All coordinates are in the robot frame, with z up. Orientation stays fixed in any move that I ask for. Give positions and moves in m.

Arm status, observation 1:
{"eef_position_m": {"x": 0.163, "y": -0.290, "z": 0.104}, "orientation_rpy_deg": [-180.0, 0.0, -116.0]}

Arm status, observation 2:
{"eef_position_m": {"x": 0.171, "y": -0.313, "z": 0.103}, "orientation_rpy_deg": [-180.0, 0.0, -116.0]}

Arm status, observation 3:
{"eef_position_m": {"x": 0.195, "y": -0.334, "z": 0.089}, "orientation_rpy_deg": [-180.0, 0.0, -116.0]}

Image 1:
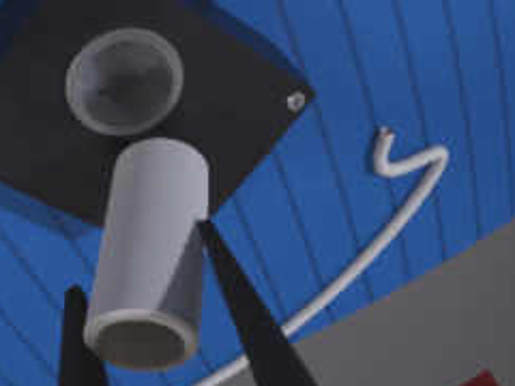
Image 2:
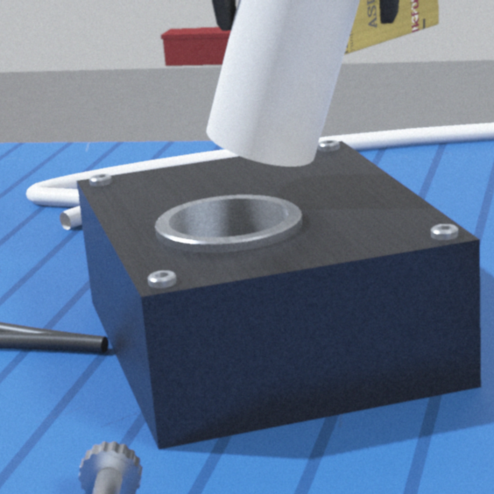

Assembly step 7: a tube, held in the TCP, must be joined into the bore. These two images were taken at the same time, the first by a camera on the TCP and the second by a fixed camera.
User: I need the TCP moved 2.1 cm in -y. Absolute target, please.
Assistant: {"x": 0.195, "y": -0.355, "z": 0.089}
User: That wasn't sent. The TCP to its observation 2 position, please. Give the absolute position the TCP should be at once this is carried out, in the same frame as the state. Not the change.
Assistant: {"x": 0.171, "y": -0.313, "z": 0.103}
